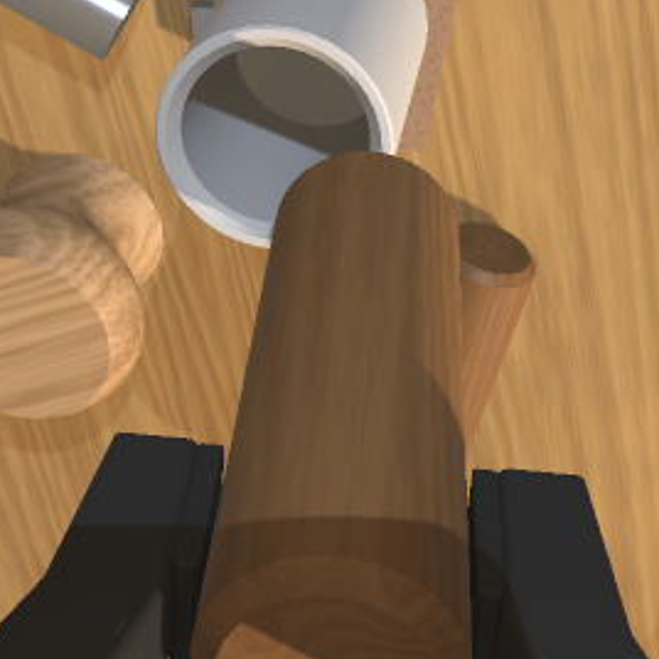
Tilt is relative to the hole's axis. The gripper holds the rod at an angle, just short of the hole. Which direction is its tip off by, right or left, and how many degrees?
Left, 6 degrees
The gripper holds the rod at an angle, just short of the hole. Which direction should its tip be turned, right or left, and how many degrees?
Right, 6 degrees
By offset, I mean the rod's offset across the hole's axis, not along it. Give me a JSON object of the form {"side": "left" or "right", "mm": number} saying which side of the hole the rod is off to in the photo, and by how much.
{"side": "right", "mm": 14}
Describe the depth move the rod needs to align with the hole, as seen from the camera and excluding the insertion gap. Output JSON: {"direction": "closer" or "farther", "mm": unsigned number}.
{"direction": "closer", "mm": 4}
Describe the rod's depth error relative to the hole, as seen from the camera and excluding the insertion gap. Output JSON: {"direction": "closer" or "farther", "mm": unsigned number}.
{"direction": "farther", "mm": 4}
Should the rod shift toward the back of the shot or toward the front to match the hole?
Toward the front
